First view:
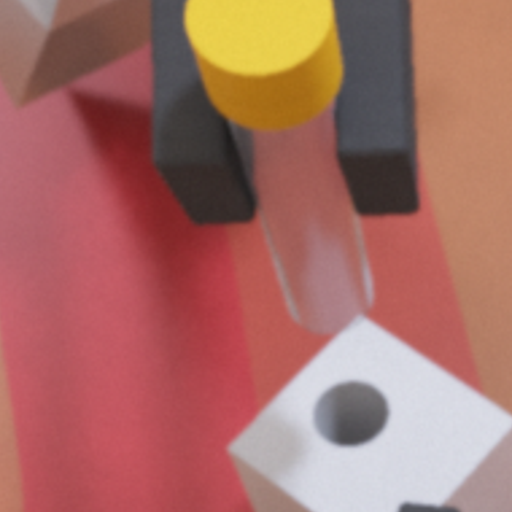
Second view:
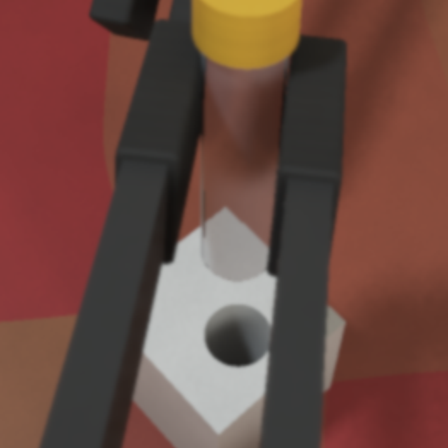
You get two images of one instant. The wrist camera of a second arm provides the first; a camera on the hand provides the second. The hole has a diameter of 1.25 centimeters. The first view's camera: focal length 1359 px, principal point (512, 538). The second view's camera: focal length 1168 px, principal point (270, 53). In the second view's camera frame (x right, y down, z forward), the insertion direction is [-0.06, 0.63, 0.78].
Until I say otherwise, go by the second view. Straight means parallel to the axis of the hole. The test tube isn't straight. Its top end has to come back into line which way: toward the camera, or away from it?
toward

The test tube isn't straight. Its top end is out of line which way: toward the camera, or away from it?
away

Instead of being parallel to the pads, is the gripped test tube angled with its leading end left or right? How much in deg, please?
Right, 1°

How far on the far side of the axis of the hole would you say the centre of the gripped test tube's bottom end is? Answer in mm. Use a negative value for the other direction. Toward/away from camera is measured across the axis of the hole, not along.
-0.2

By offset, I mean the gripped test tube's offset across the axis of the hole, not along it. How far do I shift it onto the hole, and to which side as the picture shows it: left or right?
1.2 mm to the right

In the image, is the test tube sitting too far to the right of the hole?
No
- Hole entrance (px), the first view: (351, 413)
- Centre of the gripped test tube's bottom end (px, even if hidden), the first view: (330, 299)
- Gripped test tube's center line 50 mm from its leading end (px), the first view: (272, 69)
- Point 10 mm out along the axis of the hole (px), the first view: (342, 380)
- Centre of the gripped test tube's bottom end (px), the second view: (237, 253)
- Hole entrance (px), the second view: (238, 335)
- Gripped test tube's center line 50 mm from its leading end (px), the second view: (246, 28)
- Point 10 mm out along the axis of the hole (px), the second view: (240, 310)
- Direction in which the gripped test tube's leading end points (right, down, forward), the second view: [-0.04, 0.72, 0.69]
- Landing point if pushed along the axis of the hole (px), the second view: (231, 335)
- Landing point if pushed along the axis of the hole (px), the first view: (358, 411)

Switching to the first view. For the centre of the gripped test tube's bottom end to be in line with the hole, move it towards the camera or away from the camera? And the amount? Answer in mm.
0.0 mm
